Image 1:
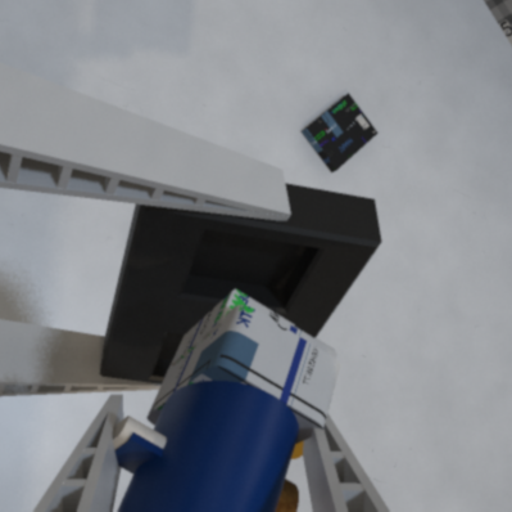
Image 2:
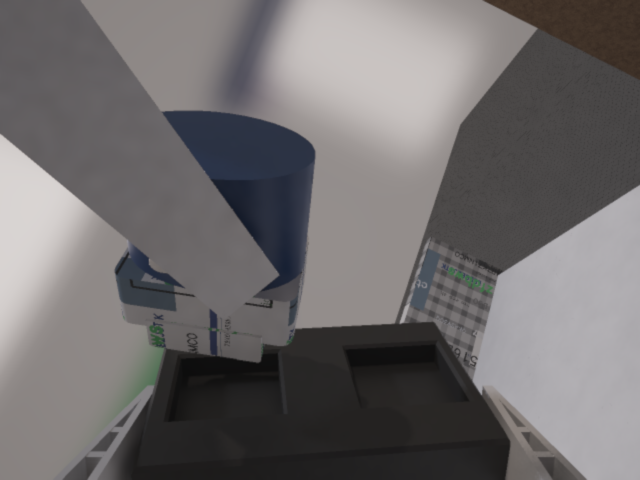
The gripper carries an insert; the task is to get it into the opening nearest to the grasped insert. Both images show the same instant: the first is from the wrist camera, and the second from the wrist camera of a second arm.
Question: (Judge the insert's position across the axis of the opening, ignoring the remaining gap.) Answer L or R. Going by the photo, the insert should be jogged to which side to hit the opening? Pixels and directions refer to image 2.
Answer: R

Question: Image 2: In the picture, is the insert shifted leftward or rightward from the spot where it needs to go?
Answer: It's shifted leftward.

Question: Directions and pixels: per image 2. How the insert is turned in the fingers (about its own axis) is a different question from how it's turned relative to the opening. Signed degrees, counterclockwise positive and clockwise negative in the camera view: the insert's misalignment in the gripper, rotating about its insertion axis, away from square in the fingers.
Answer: -26°

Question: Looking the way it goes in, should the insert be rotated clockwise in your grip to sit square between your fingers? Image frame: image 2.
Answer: No

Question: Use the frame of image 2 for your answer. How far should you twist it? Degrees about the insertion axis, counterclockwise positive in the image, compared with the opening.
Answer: +12

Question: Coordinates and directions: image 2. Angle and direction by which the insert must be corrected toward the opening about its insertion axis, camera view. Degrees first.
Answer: 12° counterclockwise

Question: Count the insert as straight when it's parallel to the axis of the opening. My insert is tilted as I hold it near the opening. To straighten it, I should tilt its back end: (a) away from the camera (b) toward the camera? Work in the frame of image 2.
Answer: a

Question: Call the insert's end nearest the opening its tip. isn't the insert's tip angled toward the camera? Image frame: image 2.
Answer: no

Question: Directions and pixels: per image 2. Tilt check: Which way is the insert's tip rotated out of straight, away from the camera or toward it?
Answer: The tip is rotated 19° away from the camera.

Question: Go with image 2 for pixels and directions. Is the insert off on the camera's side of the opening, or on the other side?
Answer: the other side

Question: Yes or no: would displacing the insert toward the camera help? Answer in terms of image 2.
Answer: Yes

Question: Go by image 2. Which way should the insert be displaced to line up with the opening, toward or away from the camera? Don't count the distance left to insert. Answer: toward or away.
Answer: toward
